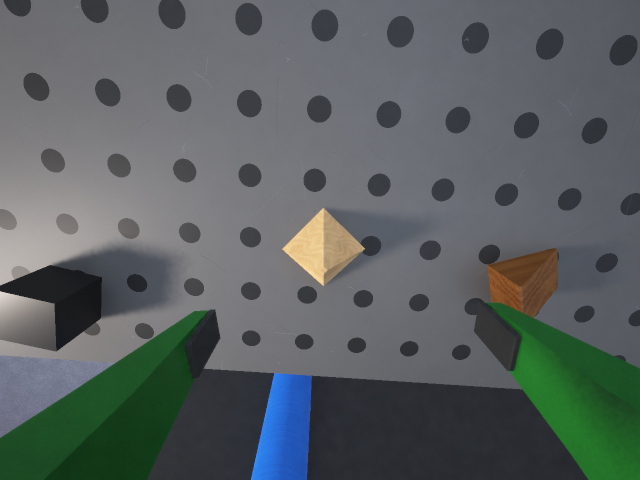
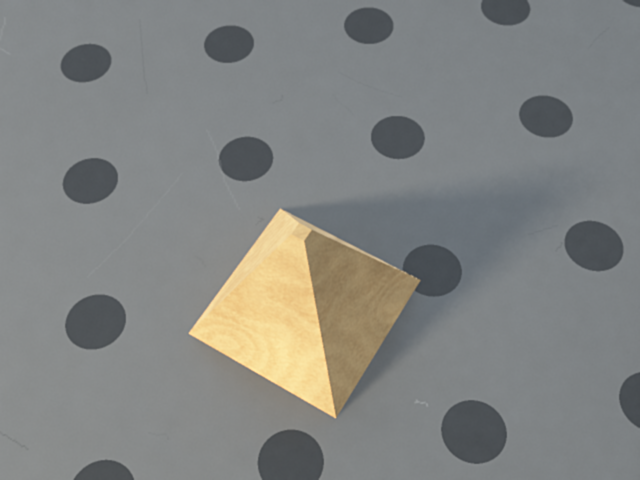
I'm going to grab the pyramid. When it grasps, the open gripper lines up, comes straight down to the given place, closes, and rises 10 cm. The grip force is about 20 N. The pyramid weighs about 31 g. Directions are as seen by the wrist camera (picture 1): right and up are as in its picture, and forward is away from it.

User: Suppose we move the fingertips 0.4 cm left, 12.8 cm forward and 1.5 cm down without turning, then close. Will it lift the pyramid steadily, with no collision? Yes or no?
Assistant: No
